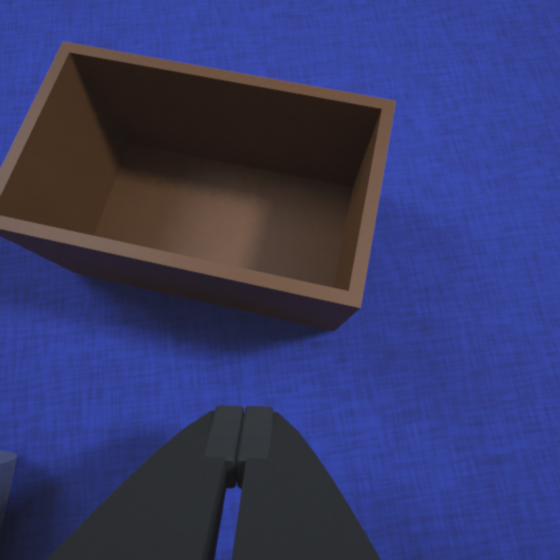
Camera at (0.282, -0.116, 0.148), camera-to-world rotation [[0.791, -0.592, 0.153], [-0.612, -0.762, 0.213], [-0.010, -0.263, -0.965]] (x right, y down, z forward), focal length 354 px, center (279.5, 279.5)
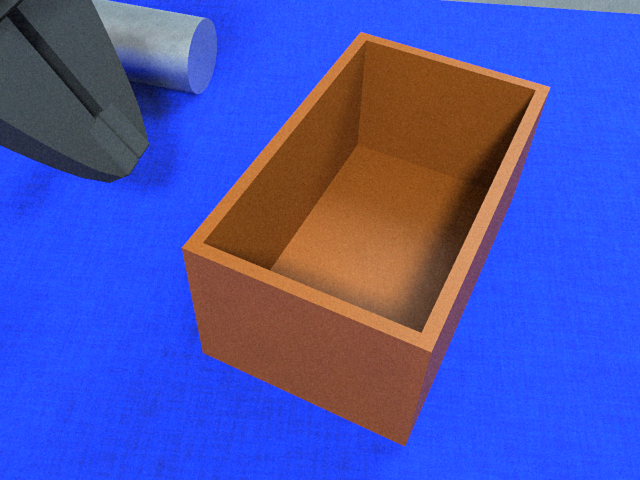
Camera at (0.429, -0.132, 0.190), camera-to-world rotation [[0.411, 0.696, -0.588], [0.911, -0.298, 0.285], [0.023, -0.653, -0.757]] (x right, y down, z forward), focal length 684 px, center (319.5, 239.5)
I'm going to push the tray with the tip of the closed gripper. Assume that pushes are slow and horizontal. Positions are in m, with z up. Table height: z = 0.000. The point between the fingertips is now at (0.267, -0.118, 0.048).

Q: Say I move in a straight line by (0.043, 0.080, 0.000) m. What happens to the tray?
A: It slides, and turns counterclockwise by about 20° (seen from above).

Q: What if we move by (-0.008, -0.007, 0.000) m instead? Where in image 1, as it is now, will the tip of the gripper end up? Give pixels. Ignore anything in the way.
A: (235, 463)

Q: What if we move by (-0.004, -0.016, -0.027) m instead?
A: (272, 457)

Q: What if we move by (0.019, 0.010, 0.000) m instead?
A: (278, 342)

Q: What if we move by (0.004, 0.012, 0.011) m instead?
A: (223, 372)

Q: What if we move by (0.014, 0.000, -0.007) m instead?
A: (287, 383)
